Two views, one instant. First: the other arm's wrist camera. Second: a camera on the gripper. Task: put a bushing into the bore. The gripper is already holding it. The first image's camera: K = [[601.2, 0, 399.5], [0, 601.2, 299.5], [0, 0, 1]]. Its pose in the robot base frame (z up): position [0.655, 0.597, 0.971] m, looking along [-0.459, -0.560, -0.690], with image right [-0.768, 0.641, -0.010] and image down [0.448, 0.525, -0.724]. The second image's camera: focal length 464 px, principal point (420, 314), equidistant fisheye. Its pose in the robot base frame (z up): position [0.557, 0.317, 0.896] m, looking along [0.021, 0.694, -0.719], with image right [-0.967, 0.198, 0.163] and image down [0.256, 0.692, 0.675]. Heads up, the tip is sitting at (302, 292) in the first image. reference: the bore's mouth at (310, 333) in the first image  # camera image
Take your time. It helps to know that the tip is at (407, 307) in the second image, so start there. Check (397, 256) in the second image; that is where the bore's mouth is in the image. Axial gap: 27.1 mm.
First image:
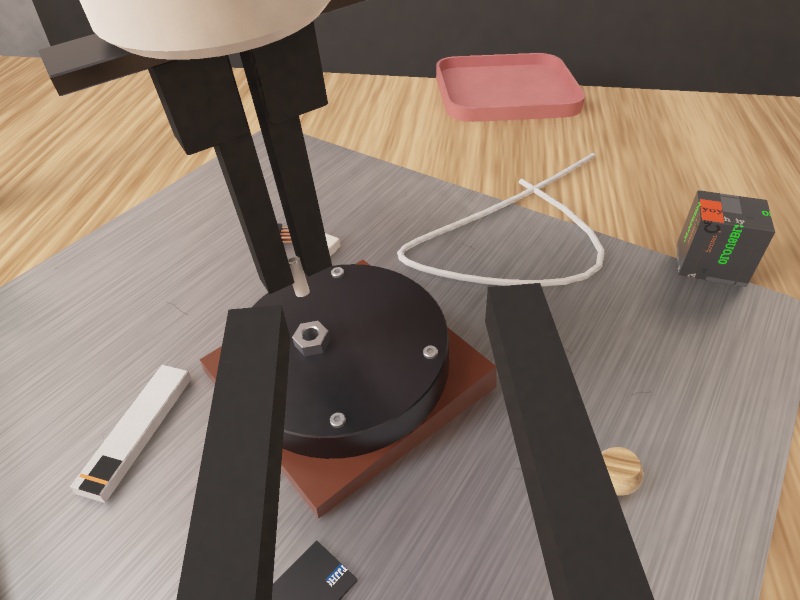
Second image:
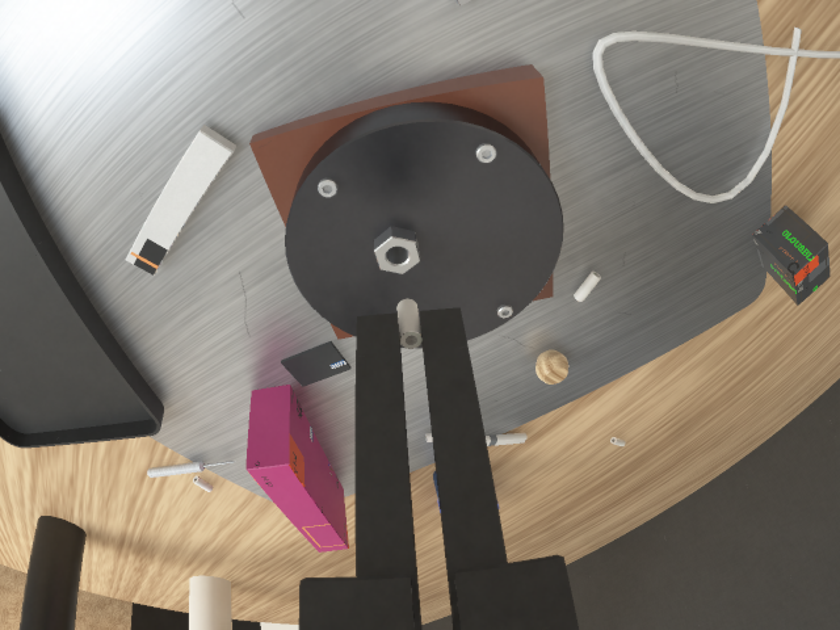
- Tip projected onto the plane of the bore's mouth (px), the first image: (313, 331)
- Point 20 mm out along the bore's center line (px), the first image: (301, 305)
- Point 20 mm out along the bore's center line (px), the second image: (400, 293)
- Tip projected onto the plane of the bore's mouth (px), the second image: (403, 255)
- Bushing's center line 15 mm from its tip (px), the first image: (293, 265)
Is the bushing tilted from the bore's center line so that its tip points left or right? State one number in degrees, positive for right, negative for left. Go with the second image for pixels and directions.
-1
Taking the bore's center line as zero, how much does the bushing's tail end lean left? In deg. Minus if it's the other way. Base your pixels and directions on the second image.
-1
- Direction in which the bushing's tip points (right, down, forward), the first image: [0.16, 0.79, 0.59]
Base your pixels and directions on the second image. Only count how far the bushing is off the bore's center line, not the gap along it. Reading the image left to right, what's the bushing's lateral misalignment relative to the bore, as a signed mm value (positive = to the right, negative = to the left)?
+2 mm
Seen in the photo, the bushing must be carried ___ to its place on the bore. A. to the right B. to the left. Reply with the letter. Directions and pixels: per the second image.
B
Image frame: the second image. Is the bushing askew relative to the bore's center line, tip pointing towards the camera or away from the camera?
Away
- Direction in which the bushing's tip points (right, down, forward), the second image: [-0.09, -0.54, 0.84]
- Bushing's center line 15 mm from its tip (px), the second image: (410, 334)
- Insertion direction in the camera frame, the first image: [0.08, 0.68, 0.73]
